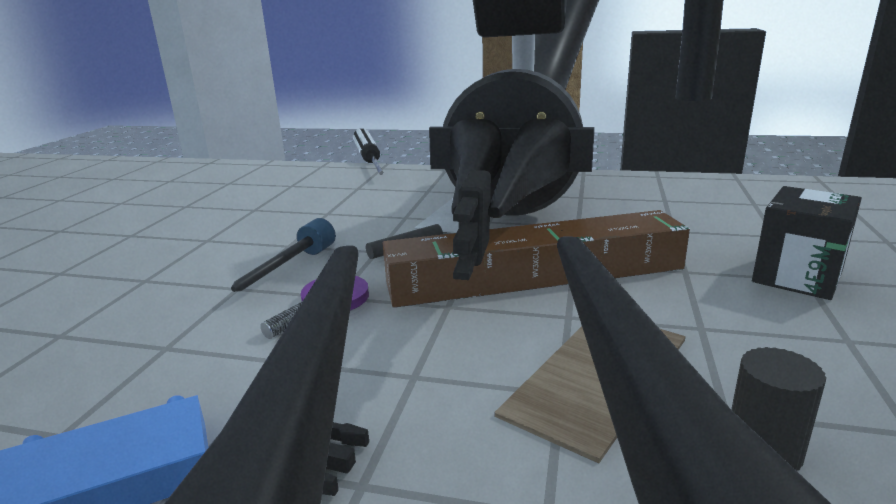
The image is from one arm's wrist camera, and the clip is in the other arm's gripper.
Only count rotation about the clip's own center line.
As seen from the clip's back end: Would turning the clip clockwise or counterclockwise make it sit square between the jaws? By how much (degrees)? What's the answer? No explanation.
2° clockwise
